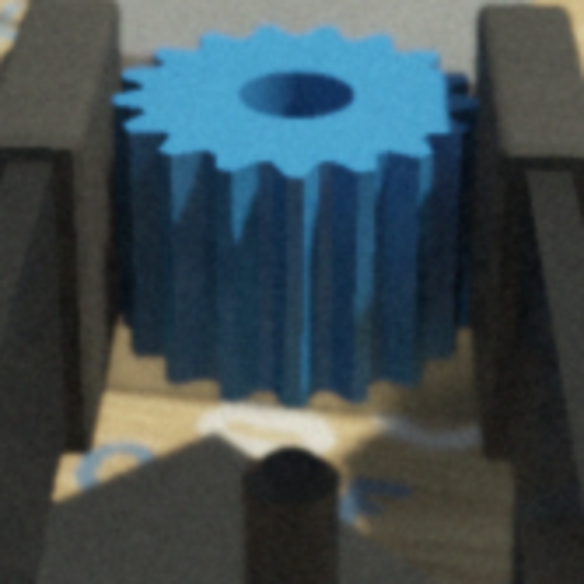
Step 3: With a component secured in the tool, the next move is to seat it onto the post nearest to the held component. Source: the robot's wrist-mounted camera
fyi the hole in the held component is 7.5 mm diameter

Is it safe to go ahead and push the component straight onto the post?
Yes. It's lined up and straight, so slide it straight on.
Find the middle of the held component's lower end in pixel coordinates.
(294, 315)
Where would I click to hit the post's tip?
(291, 460)
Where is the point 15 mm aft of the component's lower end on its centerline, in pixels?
(296, 114)
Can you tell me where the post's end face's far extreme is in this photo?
(291, 444)
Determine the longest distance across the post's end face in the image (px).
60 px
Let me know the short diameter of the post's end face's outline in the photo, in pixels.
34 px
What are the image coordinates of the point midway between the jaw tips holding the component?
(297, 144)
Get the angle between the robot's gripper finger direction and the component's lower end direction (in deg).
90°
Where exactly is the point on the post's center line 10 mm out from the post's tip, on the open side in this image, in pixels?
(292, 337)
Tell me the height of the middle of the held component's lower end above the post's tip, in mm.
11.8 mm
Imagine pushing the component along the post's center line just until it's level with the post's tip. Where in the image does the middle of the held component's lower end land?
(293, 461)
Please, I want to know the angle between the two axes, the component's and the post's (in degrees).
0°
